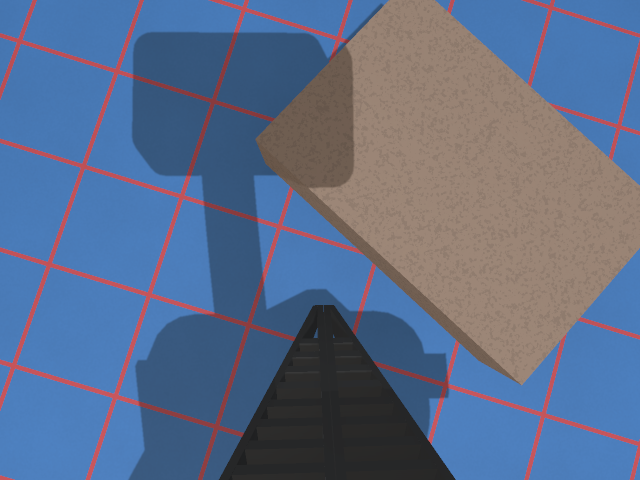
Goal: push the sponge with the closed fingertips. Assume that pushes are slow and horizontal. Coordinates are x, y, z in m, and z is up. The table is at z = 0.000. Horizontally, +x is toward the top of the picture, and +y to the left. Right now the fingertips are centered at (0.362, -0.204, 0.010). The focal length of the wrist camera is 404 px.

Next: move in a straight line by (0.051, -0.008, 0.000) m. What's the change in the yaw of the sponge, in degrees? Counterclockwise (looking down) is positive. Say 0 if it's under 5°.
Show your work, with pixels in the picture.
The push goes from (323, 314) to (350, 141).
In the picture, it goes mostly up.
The center of mass is at (447, 185).
The push's line passes left of the center of mass.
Pushing up, left of the center of mass, turns it clockwise.
Answer: -25

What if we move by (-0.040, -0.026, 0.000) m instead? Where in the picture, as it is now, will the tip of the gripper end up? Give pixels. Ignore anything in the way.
(414, 455)

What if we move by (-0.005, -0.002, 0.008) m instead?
(330, 336)
